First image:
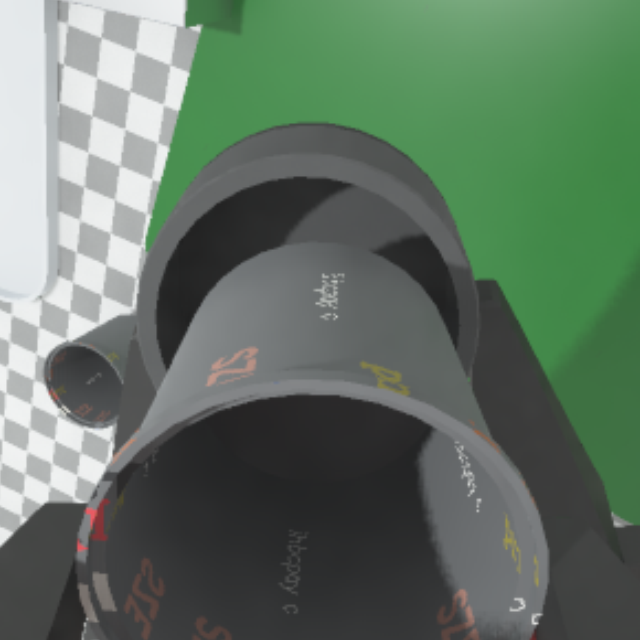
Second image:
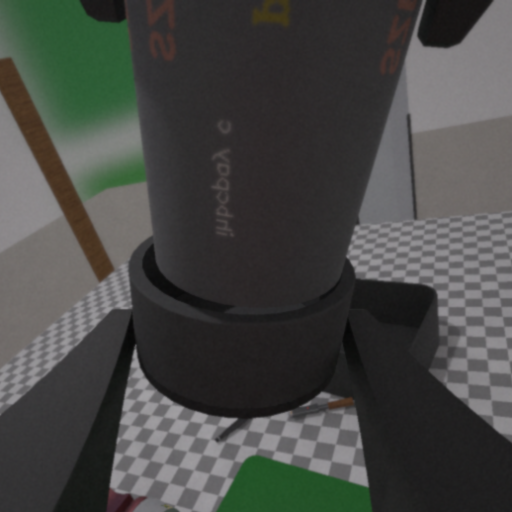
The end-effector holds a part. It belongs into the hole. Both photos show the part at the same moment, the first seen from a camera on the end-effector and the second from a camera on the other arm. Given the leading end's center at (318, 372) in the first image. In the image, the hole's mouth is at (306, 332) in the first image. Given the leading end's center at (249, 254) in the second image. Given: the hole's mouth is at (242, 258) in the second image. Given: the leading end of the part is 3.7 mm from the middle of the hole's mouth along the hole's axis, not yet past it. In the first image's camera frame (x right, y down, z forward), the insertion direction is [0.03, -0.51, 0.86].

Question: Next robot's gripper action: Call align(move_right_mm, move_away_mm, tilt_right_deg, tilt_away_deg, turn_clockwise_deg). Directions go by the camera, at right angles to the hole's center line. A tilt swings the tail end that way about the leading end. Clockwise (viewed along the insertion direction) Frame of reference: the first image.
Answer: align(-2.2, -4.7, -1, -2, 0)
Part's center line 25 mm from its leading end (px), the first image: (315, 460)
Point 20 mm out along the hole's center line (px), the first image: (300, 389)
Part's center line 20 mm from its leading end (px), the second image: (257, 159)
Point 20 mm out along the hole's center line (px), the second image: (247, 171)
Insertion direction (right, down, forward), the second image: [-0.05, 0.85, 0.52]
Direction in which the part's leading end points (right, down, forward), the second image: [-0.06, 0.83, 0.55]
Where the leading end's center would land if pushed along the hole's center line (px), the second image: (248, 269)
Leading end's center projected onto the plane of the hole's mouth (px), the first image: (318, 362)
